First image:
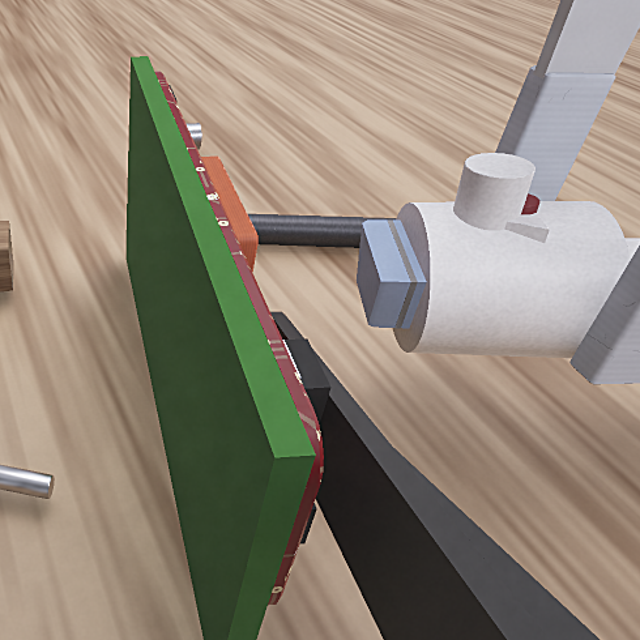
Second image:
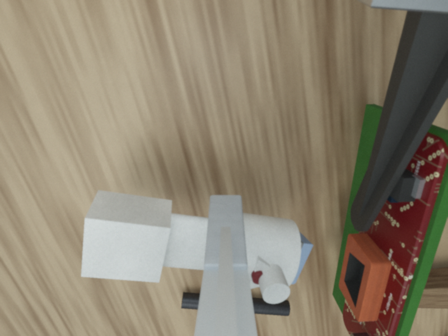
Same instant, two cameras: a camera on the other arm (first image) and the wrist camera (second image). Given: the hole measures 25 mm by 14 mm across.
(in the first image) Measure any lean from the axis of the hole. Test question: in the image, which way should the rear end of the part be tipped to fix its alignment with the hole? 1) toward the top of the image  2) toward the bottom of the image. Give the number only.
1

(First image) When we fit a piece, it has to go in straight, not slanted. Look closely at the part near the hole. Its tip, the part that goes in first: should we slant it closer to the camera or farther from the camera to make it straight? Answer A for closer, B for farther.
A

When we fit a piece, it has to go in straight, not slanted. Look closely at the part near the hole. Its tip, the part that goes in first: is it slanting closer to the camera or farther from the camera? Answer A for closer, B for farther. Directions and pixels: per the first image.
B

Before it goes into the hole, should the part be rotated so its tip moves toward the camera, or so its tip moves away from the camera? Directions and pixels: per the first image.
It should be rotated so its tip moves toward the camera.

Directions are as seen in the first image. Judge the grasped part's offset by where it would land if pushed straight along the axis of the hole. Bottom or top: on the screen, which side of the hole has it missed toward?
bottom

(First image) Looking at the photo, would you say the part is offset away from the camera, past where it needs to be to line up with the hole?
No
